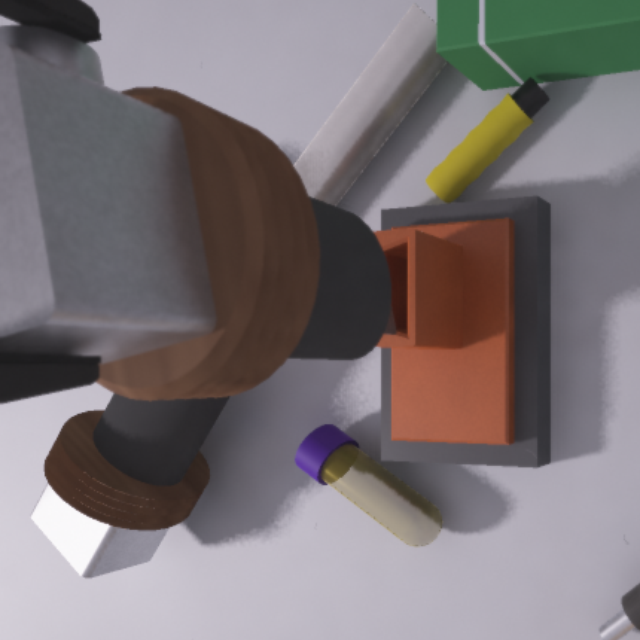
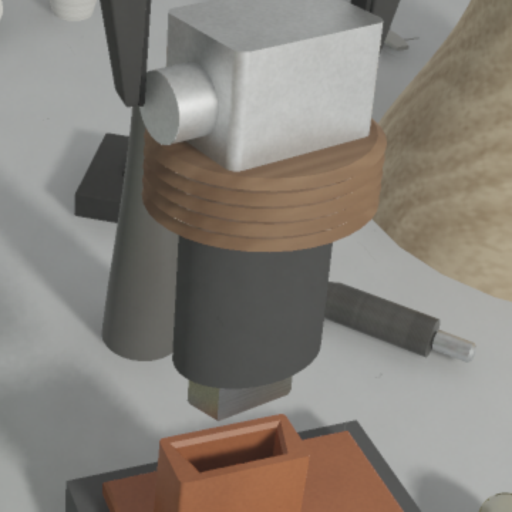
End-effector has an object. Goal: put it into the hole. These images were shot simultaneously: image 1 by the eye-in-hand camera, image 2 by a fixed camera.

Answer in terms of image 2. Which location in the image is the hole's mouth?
(234, 447)
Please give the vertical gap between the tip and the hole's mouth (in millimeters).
10.2 mm
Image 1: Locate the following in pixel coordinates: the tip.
(374, 291)
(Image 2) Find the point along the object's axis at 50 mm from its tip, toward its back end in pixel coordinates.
(262, 171)
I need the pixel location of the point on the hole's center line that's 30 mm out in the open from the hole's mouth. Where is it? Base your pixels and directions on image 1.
(299, 270)
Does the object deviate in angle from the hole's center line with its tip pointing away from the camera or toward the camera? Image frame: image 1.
away
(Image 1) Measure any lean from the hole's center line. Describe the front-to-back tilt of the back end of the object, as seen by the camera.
Leaning toward the camera
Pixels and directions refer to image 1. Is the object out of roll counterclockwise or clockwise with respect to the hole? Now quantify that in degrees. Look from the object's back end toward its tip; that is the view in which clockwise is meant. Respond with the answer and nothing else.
counterclockwise, 12.2°
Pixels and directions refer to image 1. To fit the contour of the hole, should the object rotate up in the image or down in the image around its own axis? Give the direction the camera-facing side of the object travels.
down
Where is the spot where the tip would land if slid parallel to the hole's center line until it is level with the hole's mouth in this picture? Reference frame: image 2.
(238, 436)
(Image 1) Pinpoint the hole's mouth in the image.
(392, 288)
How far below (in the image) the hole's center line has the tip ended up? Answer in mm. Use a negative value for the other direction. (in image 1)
+1.4
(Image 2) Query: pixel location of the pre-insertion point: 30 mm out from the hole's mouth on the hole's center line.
(249, 327)
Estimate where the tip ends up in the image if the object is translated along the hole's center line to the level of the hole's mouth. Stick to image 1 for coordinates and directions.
(401, 295)
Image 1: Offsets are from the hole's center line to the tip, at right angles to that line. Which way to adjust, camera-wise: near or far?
Far.
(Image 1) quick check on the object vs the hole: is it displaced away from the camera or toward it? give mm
toward the camera, 2.8 mm
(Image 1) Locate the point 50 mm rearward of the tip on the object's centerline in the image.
(186, 252)
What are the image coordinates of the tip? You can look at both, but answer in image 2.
(243, 398)
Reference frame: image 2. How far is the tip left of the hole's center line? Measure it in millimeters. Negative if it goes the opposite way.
-0.5
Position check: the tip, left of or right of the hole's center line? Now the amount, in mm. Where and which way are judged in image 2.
right, 0.5 mm
